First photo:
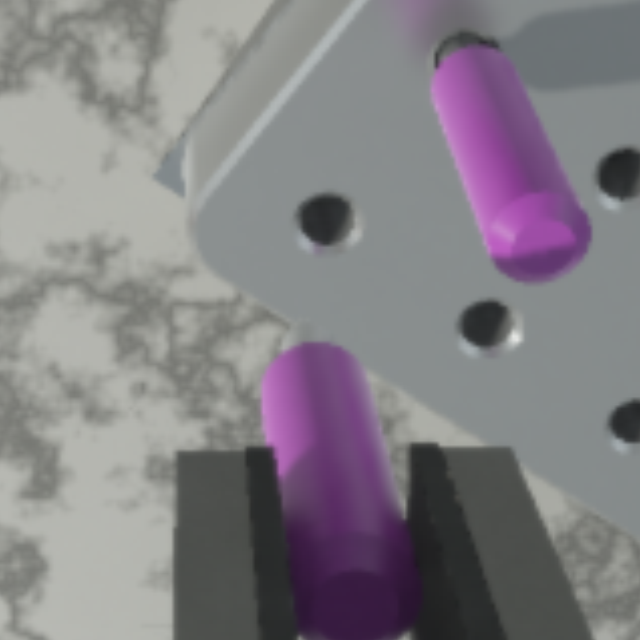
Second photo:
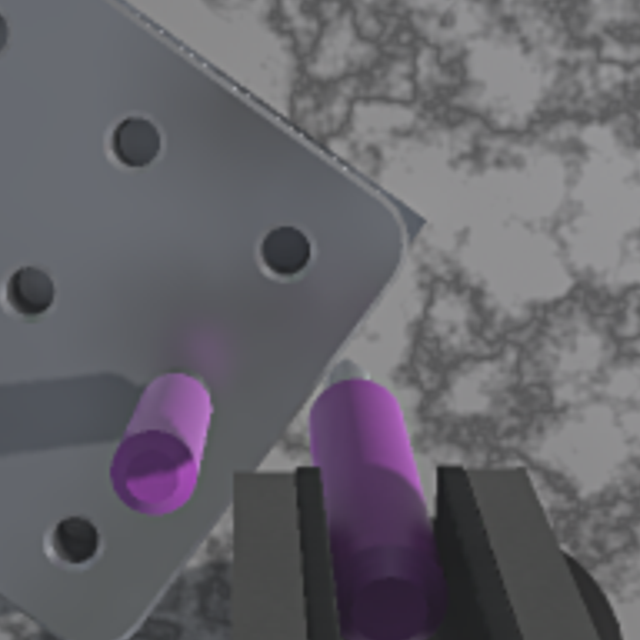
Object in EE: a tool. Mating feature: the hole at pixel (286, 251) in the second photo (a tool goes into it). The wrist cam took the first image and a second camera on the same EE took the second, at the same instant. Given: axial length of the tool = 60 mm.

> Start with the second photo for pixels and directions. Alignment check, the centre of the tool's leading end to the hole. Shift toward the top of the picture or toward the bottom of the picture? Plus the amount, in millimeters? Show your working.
Tip at (344, 360), hole at (286, 251)
Gap along the axis ≈ 40.3 mm
Pushed straight in, it lands at (331, 315)
Its miss has a component of 64.0 px toward the bottom of the picture
Scale that way ≈ 6.71 px/mm
Offset = 64.0 / 6.71 = 9.5 mm
Final answer: 9.5 mm up
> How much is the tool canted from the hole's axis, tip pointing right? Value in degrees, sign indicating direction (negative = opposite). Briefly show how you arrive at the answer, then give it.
Tip at (344, 360)
50 mm back along its center line: (379, 553)
If it were straight, that would be at (369, 455)
The difference has a component of 11.3 px right
At about 11.25 px/mm, that's 11.3 / 11.25 = 1.0 mm
Its back end leans asin(1.0 / 50) = 1° that way, so its tip points left
Final answer: -1
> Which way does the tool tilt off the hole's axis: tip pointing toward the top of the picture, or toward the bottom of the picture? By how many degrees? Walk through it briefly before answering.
Tip at (344, 360)
50 mm back along its center line: (379, 553)
If it were straight, that would be at (369, 455)
The difference has a component of 100.9 px toward the bottom of the picture
At about 10.96 px/mm, that's 100.9 / 10.96 = 9.2 mm
Its back end leans asin(9.2 / 50) = 11° that way, so its tip points toward the top of the picture
Final answer: 11° up
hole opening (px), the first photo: (328, 224)
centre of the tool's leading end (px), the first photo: (302, 321)
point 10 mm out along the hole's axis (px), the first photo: (335, 261)
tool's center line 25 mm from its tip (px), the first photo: (319, 415)
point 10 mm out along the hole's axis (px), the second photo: (286, 258)
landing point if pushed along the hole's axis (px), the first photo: (277, 157)
